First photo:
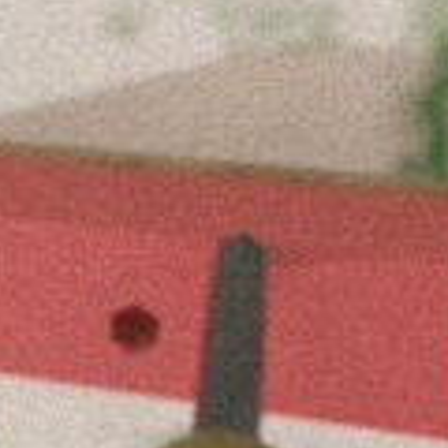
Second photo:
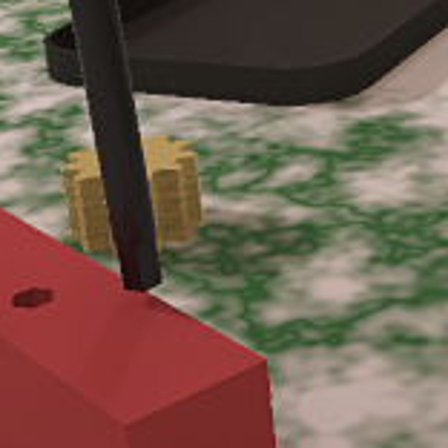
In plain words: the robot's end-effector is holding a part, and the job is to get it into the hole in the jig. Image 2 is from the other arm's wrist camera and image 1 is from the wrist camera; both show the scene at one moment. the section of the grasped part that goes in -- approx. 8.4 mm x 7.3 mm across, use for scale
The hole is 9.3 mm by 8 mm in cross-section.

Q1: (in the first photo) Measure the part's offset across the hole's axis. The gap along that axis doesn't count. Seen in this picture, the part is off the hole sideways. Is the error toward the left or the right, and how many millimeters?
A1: Toward the right, 11.8 mm
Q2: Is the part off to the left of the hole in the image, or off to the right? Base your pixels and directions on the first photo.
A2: It's off to the right.
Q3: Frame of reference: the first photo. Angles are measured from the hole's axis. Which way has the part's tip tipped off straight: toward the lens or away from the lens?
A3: Toward the lens, by 4°.
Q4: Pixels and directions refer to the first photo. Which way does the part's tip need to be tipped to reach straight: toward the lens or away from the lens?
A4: Away from the lens, by 4°.
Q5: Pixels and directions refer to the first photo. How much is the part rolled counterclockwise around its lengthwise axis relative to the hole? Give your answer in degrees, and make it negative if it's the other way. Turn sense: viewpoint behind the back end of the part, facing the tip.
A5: -2
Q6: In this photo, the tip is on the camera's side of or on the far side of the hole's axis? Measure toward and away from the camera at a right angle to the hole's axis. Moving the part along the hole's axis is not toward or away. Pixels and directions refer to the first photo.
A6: Camera's side
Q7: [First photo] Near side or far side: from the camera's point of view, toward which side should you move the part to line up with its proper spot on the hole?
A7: Far side
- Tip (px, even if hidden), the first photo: [240, 254]
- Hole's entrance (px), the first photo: [134, 329]
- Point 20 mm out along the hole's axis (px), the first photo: [114, 378]
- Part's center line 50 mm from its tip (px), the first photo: [226, 420]
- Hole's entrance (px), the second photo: [32, 298]
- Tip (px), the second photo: [143, 282]
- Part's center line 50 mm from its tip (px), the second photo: [99, 39]
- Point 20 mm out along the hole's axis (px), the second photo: [17, 202]
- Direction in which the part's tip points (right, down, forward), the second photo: [0.14, 0.91, 0.39]
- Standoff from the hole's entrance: 2.5 mm
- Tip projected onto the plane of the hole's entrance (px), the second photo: [144, 294]
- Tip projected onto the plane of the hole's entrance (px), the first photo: [241, 248]
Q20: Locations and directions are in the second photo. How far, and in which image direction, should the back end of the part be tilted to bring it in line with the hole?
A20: 3° to the right
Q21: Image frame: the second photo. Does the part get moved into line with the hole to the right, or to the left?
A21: left
